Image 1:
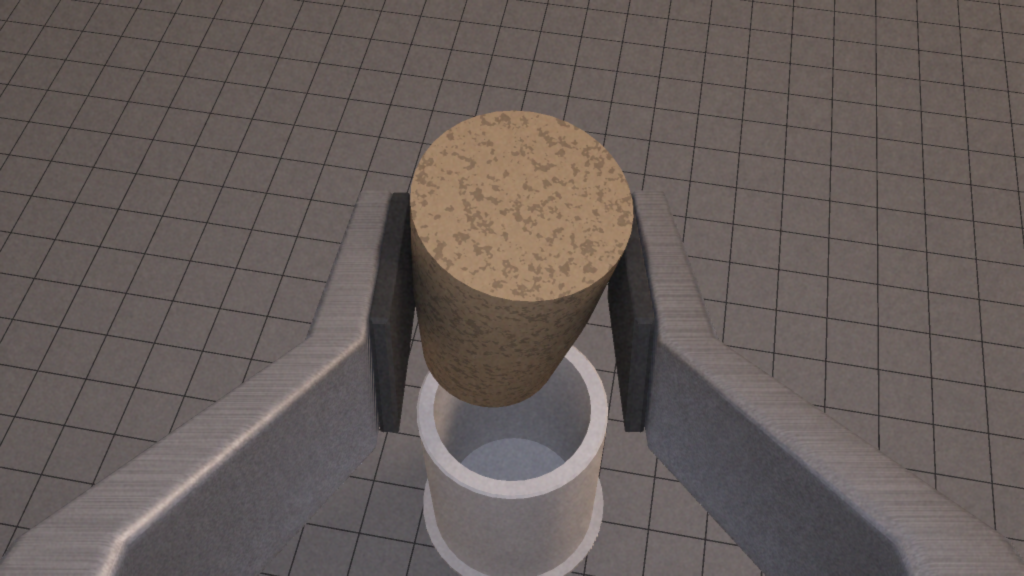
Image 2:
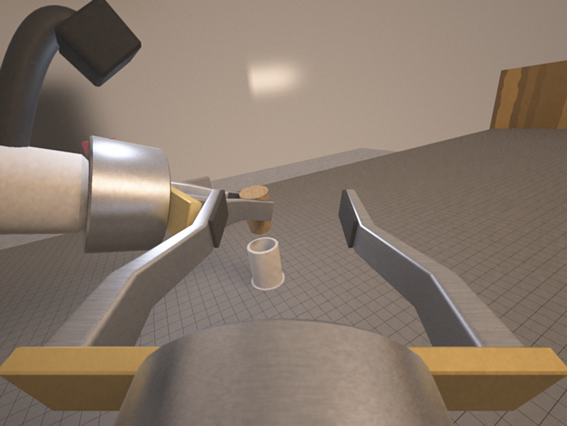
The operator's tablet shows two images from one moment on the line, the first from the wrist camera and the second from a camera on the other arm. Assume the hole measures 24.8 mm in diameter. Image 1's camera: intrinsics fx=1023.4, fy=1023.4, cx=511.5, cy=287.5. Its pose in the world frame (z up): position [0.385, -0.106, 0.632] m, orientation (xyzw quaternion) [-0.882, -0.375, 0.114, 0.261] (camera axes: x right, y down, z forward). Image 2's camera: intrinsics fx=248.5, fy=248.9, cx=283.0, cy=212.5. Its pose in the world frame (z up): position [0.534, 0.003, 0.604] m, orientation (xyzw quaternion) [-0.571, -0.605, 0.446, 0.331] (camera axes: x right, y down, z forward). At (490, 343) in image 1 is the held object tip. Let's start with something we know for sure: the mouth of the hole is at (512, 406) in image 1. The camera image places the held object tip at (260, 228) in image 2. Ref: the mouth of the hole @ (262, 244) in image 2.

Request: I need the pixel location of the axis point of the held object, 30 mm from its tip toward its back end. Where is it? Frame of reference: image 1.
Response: (514, 239)
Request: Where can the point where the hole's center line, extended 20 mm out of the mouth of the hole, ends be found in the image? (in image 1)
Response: (511, 343)
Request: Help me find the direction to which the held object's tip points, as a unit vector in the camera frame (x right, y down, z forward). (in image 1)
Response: [-0.11, 0.46, 0.88]
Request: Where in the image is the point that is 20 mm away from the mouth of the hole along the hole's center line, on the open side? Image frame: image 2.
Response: (259, 226)
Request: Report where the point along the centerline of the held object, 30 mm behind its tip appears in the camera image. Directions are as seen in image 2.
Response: (255, 200)
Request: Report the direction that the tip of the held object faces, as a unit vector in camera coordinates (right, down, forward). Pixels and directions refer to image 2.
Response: [0.11, 0.85, 0.52]
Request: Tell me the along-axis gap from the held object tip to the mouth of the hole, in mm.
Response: 15.8 mm
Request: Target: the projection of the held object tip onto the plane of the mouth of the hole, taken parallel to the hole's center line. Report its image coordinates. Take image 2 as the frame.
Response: (262, 242)
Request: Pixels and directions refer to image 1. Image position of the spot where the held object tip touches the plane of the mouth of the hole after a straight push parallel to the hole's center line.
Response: (492, 392)
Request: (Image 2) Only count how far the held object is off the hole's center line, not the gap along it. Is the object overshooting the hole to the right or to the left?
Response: right
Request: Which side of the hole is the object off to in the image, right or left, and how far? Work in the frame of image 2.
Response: Right, 0.6 mm
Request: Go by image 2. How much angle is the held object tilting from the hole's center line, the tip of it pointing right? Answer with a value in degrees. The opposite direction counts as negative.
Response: 1
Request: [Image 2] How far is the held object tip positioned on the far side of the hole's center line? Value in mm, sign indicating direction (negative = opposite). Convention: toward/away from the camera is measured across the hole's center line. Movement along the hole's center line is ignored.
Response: 3.9
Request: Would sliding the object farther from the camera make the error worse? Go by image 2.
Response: Yes
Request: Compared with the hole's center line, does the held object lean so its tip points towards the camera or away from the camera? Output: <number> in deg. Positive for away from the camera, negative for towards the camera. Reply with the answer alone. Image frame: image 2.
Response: 8
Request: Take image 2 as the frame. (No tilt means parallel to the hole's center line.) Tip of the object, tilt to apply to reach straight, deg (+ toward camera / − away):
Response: 8°
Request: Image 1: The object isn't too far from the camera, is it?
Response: Yes, it is.
